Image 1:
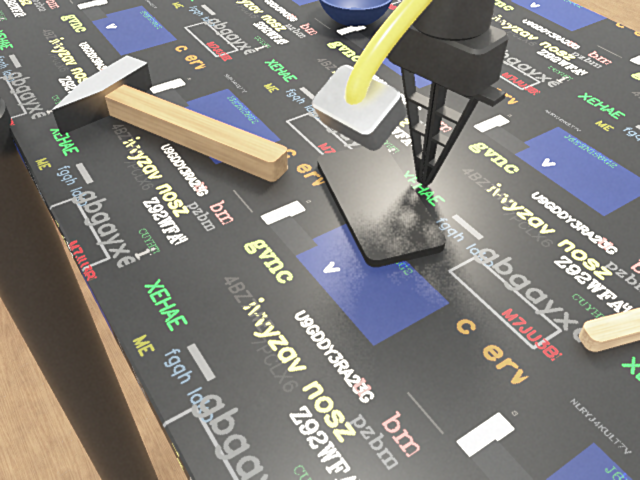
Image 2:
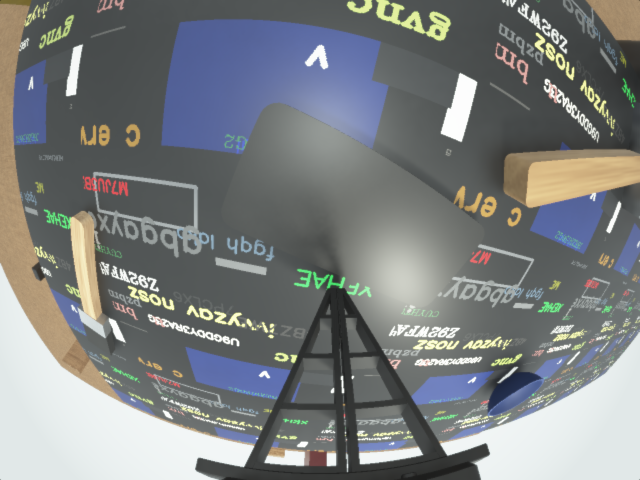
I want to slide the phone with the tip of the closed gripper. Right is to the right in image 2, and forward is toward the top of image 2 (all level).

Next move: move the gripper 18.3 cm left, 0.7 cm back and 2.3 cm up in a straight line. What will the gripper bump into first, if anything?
Nothing
